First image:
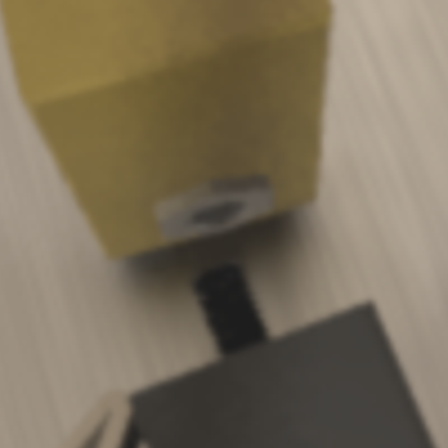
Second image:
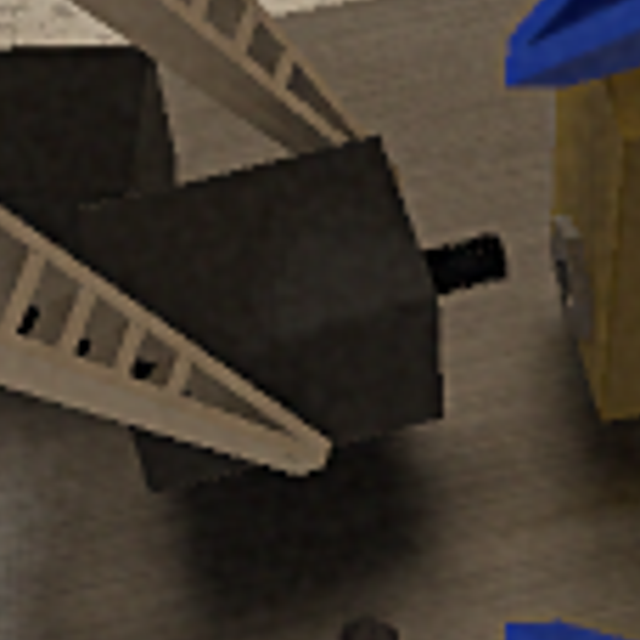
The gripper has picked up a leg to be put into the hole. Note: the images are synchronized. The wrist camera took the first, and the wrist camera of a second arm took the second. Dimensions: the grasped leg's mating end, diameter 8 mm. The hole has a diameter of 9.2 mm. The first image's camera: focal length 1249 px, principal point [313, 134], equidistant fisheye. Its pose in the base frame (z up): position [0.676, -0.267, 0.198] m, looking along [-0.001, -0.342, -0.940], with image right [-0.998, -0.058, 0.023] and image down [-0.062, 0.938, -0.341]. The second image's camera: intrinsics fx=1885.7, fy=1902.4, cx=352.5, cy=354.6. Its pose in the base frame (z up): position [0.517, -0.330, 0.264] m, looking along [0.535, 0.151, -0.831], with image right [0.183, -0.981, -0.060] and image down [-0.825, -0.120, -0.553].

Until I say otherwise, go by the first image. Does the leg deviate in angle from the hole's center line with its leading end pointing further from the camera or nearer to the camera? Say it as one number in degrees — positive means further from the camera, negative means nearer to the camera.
0

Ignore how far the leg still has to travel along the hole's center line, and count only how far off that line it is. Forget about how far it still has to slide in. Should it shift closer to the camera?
No

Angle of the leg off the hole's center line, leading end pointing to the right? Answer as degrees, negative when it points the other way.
-5

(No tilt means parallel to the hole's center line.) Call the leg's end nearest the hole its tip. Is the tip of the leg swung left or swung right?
It's swung left.

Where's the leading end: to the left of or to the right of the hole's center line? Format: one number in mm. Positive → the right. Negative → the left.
-2.5

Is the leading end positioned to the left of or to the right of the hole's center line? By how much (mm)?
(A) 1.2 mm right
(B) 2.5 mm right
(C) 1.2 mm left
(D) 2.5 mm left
D
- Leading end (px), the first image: [215, 272]
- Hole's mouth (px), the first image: [217, 214]
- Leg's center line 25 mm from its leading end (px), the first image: [283, 441]
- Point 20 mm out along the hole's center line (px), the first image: [257, 347]
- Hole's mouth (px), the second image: [564, 277]
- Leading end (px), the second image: [501, 255]
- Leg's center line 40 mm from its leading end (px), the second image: [246, 320]
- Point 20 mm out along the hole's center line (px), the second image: [436, 300]
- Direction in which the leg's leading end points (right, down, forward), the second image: [0.96, -0.25, 0.10]
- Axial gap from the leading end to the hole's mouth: 9.2 mm
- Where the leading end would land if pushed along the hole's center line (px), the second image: [560, 244]
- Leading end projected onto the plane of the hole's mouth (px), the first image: [197, 210]
